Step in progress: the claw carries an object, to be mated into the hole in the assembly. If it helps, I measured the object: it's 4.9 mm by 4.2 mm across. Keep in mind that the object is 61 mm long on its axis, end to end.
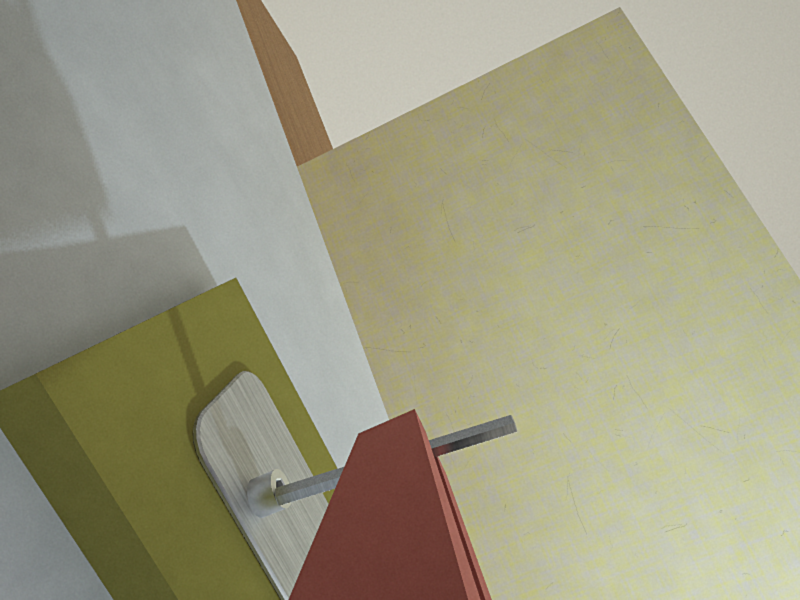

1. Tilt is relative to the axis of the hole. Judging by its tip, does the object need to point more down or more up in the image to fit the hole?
down

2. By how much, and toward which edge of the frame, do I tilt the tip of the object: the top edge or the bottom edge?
5° toward the bottom edge

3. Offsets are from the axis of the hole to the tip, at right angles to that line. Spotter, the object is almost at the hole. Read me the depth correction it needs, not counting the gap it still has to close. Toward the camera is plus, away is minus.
-4 mm

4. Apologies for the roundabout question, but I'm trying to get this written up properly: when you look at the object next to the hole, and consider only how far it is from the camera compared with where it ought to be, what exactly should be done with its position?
Move it farther from the camera

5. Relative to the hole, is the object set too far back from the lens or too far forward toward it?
Too far forward toward the lens, 4 mm.

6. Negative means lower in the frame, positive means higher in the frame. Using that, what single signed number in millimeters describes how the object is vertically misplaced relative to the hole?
-2 mm

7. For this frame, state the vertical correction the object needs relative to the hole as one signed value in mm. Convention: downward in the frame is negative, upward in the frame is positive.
+2 mm

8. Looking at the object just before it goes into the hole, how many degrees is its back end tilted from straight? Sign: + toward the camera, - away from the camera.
-7°

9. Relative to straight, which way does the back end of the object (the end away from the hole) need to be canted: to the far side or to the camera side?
Camera side

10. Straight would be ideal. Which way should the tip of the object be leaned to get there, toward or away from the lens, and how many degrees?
Away from the lens, 7°
